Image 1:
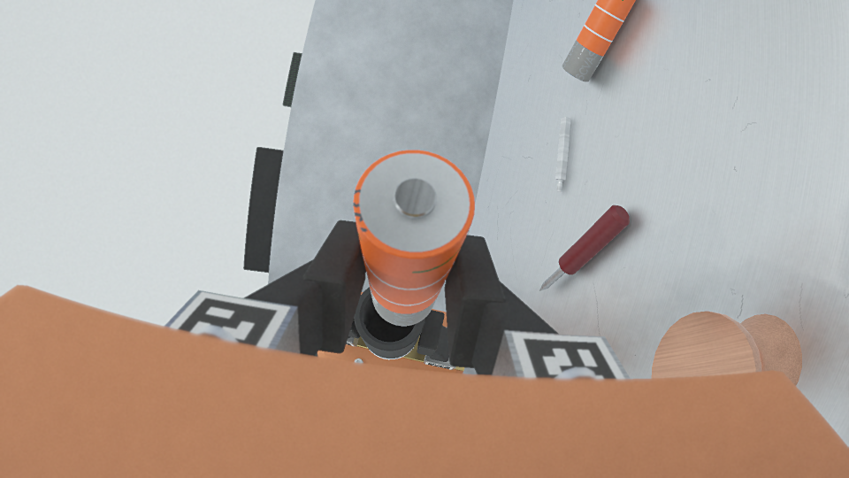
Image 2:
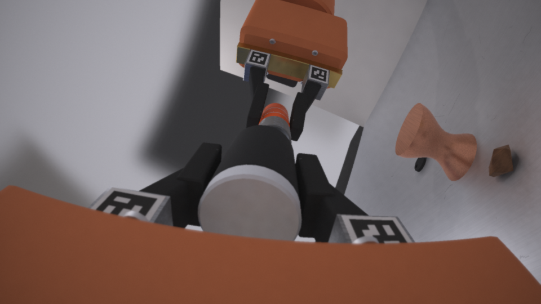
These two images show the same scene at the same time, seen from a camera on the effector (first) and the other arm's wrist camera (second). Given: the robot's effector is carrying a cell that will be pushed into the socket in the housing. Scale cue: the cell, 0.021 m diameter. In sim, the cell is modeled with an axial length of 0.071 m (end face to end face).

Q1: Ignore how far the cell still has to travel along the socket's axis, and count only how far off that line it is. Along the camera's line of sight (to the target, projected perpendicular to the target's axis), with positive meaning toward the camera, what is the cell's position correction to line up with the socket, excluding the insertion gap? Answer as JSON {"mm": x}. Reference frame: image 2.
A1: {"mm": 2.6}
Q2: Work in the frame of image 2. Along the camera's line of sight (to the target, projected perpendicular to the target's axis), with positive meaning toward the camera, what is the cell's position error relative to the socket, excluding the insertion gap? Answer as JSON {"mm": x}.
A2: {"mm": -2.6}
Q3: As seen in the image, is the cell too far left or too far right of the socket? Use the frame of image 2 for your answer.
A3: Too far right
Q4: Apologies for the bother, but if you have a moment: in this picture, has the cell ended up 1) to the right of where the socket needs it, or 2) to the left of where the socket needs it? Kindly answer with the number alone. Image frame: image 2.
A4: 1
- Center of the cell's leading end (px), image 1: (403, 295)
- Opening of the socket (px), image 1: (389, 315)
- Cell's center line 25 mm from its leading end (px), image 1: (406, 274)
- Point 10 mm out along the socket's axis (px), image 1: (389, 310)
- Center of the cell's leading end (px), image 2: (272, 143)
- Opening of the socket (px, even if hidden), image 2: (261, 156)
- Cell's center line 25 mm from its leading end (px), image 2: (273, 130)
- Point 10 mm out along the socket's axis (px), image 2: (262, 148)
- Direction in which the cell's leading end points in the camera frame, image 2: [-0.04, 0.35, -0.94]
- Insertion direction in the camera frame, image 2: [-0.04, 0.35, -0.94]
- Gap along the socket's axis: 28.0 mm
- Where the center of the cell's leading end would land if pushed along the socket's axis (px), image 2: (270, 163)
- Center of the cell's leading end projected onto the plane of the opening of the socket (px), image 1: (401, 311)
